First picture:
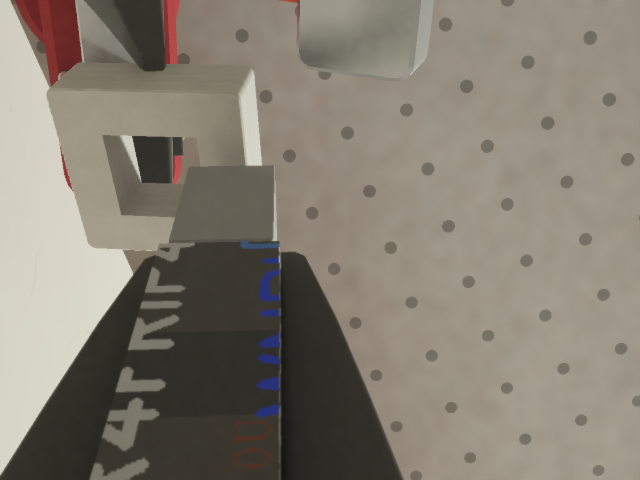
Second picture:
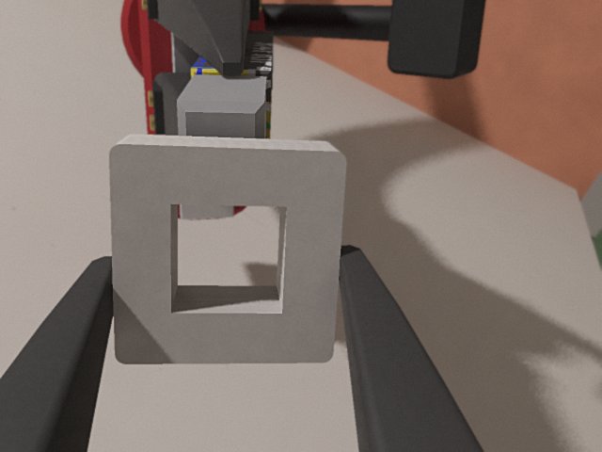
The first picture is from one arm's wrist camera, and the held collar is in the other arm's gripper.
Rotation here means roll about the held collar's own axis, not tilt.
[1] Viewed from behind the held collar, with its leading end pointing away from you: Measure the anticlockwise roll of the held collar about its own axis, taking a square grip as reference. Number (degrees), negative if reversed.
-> -5
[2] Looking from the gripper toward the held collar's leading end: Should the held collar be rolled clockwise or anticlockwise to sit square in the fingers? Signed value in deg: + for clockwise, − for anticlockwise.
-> -5
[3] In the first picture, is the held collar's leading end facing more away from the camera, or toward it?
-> toward
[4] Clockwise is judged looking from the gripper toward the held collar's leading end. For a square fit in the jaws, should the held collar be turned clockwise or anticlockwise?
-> anticlockwise
